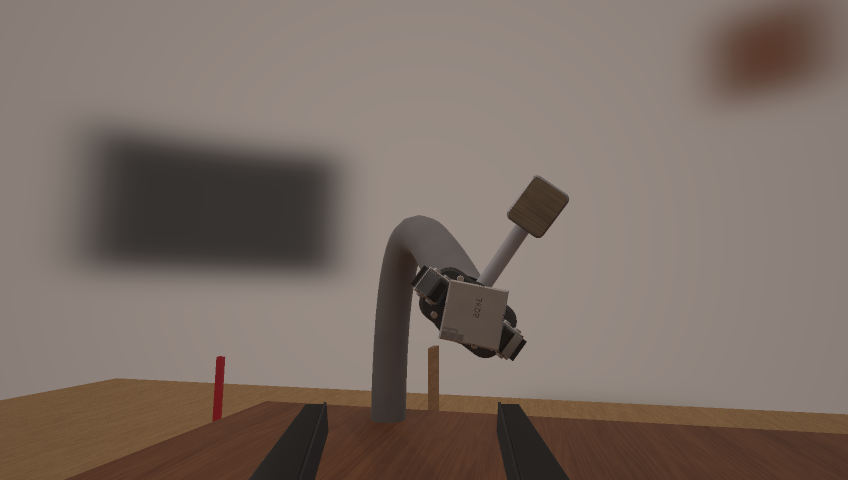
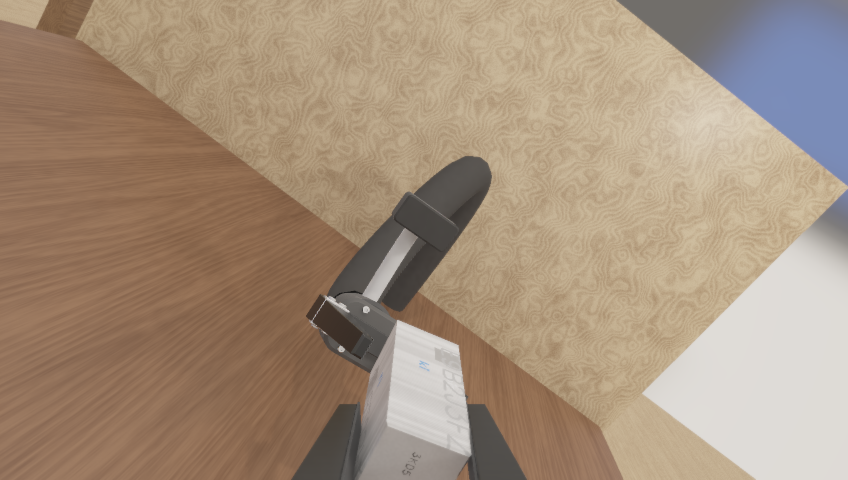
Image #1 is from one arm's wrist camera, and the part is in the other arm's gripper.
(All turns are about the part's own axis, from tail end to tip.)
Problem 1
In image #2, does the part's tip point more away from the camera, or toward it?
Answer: away

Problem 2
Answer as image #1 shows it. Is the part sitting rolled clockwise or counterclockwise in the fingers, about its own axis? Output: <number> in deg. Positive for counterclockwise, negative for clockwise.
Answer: 25

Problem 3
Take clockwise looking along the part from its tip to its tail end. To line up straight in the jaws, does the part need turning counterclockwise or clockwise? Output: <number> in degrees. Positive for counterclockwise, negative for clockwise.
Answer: -25
